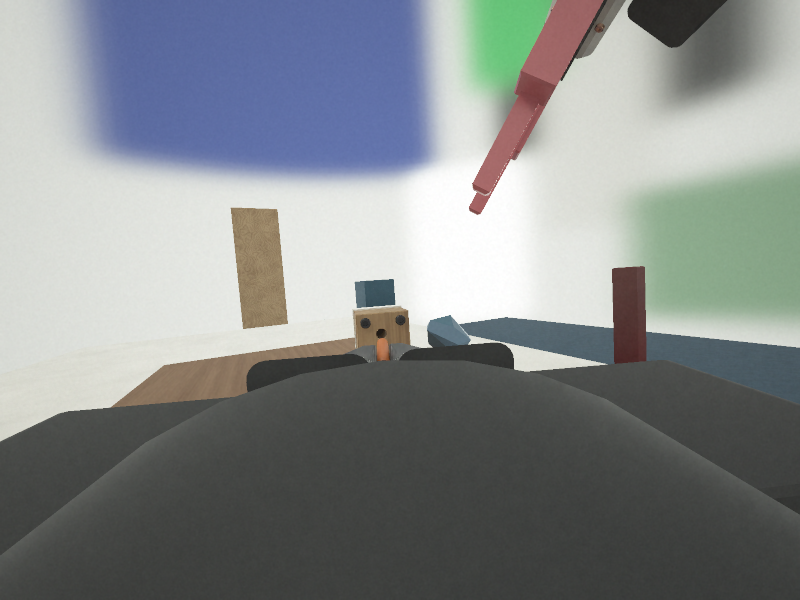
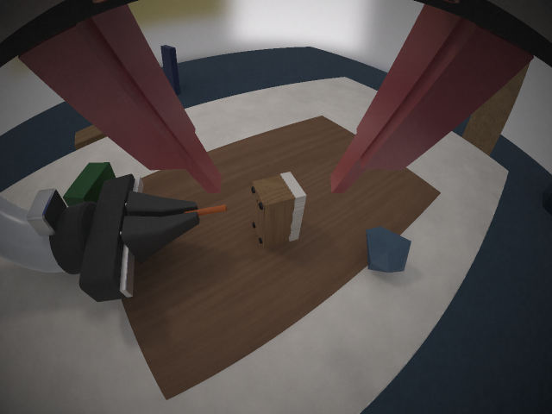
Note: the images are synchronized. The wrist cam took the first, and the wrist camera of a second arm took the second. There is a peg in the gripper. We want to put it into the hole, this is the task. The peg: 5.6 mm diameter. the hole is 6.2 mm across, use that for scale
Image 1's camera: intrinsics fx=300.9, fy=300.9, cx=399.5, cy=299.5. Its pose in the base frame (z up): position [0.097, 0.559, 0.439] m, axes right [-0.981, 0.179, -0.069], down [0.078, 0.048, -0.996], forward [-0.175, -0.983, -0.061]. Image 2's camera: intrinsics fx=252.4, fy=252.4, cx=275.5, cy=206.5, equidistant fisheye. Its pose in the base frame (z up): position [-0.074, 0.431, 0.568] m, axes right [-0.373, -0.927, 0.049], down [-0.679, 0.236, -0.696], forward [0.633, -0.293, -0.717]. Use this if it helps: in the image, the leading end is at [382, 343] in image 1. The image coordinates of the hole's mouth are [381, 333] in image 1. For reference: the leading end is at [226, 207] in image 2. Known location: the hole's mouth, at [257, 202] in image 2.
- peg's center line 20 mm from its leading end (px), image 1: [382, 352]
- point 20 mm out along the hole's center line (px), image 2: [235, 207]
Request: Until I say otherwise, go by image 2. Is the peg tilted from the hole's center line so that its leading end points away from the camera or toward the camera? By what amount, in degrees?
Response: 5° toward
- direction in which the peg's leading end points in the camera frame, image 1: [-0.07, -0.07, 0.99]
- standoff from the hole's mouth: 27.8 mm
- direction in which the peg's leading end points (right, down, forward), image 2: [0.96, -0.17, 0.21]
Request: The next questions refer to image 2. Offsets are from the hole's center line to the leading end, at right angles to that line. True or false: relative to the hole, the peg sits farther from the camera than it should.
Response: True
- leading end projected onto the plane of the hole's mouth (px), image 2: [256, 200]
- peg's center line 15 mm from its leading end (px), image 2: [209, 210]
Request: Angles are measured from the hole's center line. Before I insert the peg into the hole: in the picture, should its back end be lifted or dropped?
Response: Dropped
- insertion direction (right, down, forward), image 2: [0.93, -0.24, 0.29]
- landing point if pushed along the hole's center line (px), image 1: [376, 334]
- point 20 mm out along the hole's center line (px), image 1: [385, 339]
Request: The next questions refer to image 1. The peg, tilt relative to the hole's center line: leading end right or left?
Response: right
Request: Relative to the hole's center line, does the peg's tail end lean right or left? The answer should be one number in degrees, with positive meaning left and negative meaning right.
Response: 6
